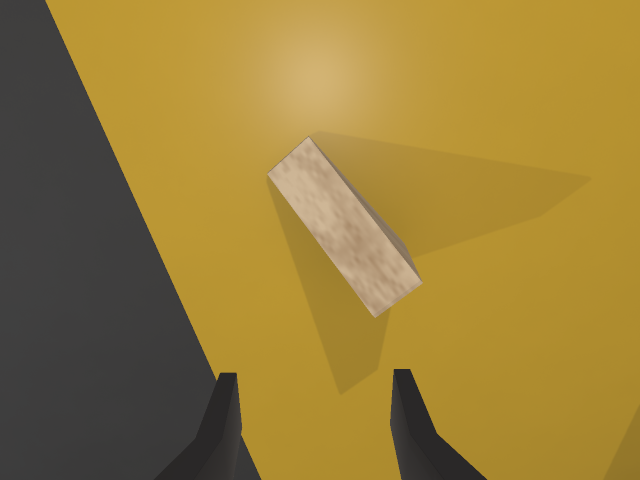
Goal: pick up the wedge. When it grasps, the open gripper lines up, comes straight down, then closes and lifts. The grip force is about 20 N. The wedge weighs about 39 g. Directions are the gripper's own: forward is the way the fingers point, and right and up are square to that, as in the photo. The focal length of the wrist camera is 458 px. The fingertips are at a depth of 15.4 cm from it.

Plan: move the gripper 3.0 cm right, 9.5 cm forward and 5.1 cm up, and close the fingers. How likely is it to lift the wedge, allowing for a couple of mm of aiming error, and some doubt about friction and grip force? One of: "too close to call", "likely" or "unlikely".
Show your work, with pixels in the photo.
Open fingertips: (321, 174) and (427, 172)
Their height above the table: 3.0 cm
Way in: clear.
Between the pads: nothing. They close 1.0 cm short of it.
Answer: unlikely
